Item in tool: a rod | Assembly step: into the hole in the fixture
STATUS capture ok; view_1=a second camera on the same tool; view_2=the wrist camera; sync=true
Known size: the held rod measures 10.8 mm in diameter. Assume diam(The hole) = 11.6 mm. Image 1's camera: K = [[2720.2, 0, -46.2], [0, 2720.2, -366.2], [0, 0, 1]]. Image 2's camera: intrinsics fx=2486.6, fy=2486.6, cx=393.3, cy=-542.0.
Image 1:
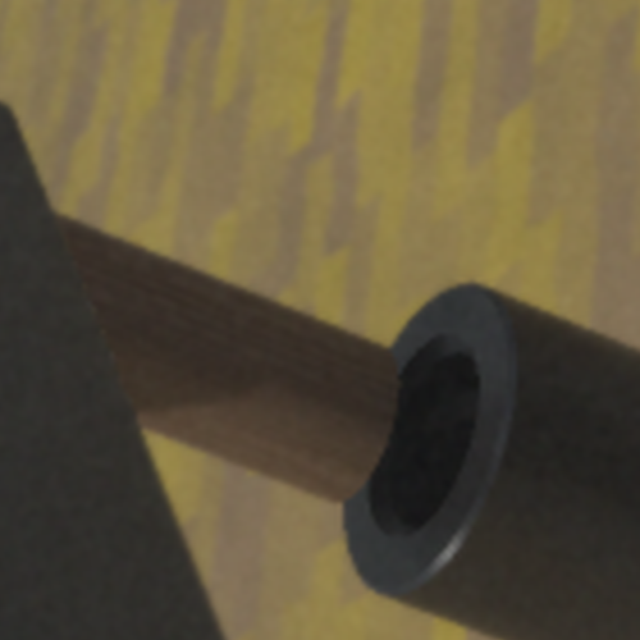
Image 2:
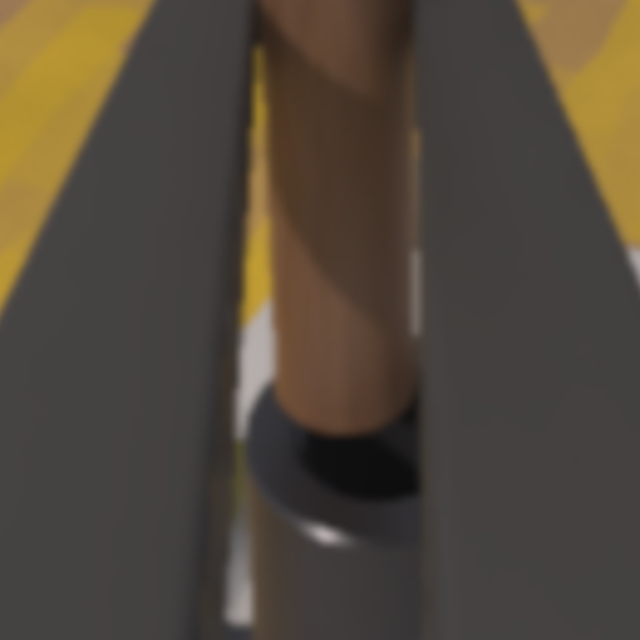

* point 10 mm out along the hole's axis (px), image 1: [288, 380]
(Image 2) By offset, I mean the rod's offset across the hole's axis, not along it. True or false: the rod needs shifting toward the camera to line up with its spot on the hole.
True
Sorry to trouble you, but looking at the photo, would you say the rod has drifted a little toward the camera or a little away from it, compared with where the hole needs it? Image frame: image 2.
away
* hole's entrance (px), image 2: [381, 430]
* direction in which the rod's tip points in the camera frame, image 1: [0.89, 0.40, 0.19]
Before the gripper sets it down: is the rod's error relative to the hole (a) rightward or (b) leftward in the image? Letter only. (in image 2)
b
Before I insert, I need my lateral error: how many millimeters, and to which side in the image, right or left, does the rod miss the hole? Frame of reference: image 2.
2.6 mm, left
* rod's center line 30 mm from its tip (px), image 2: [336, 57]
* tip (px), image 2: [345, 377]
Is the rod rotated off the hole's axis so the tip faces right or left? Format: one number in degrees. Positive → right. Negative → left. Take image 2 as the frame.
0.0
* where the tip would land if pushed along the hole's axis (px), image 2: [346, 408]
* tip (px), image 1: [355, 422]
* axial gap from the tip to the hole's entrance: 0.31 cm
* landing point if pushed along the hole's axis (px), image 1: [396, 438]
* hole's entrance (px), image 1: [422, 433]
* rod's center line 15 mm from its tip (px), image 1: [155, 342]
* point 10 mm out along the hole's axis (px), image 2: [379, 329]
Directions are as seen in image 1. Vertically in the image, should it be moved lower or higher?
Higher
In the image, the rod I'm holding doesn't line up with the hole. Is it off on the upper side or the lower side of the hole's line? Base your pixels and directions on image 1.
lower
